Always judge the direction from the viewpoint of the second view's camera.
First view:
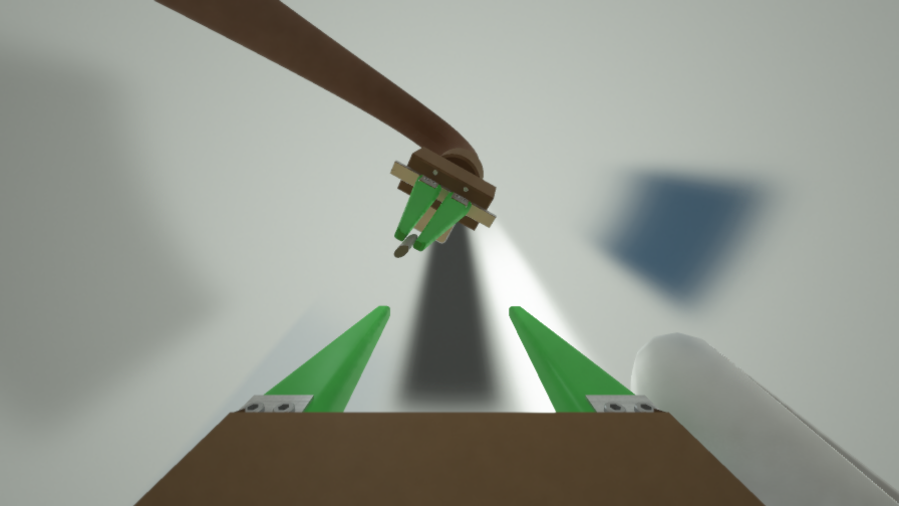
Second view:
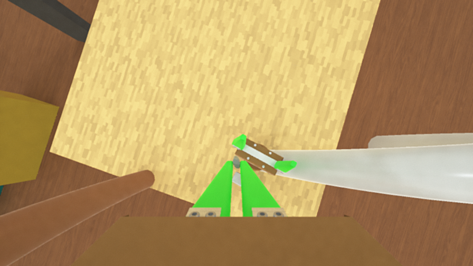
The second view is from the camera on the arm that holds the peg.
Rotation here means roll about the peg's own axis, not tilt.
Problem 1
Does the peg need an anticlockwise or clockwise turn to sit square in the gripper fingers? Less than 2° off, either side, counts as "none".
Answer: Clockwise
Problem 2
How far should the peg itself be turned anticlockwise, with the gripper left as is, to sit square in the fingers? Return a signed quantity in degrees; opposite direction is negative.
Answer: -24
